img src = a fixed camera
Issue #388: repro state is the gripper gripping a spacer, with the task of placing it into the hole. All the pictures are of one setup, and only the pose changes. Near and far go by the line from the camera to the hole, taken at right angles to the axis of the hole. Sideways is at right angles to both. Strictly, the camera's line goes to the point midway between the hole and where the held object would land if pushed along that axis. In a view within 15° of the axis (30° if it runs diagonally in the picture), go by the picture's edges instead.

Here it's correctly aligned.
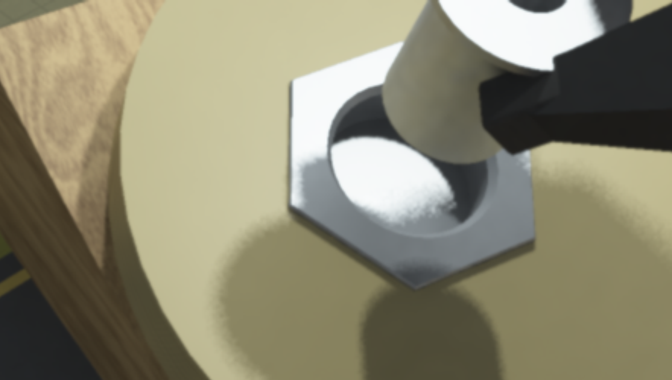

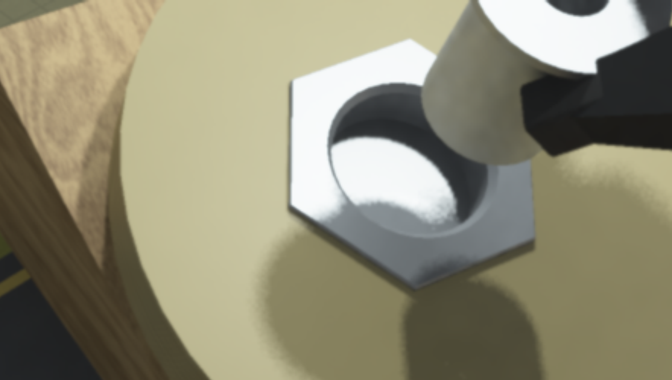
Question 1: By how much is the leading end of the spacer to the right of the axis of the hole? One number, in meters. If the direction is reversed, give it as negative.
+0.006

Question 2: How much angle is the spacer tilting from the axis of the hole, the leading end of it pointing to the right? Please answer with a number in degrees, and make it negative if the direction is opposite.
+1

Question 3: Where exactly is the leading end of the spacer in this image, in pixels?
(488,105)
